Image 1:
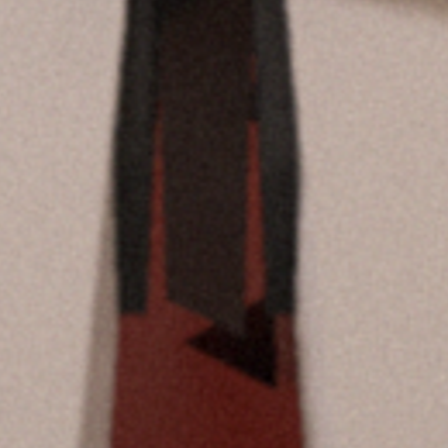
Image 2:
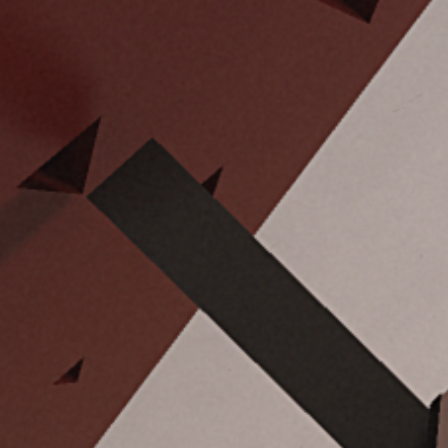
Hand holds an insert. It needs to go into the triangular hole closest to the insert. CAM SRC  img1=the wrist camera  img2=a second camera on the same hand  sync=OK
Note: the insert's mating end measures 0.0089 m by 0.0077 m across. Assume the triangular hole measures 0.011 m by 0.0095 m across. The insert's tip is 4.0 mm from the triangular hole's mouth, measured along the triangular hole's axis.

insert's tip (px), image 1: (217,299)
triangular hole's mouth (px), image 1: (244,340)
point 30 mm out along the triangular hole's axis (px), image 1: (232,190)
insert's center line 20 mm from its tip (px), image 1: (218,170)
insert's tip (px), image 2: (122,175)
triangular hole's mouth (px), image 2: (67,166)
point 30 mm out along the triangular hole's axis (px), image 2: (274,373)
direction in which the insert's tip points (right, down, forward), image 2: [-0.71, -0.70, -0.01]
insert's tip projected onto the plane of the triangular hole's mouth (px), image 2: (95,149)
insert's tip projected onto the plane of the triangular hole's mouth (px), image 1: (219,317)
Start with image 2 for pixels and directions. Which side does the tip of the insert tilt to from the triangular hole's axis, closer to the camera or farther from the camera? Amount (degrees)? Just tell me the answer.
9 deg closer
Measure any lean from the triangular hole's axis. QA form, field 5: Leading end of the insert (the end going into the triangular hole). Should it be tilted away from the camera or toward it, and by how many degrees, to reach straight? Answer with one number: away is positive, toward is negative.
9°
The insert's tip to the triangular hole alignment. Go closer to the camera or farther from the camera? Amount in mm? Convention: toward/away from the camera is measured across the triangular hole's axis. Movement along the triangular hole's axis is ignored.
1.5 mm closer
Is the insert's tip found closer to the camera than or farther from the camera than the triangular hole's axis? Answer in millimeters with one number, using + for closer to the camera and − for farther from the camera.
-1.5
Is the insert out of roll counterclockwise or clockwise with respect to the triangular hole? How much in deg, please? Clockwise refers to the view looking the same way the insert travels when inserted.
0 deg
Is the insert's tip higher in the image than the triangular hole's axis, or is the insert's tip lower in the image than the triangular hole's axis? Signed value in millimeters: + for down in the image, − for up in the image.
-3.2
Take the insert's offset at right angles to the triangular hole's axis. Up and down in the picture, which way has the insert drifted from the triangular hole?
Up
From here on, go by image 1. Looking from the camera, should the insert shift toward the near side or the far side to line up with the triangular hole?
Near side
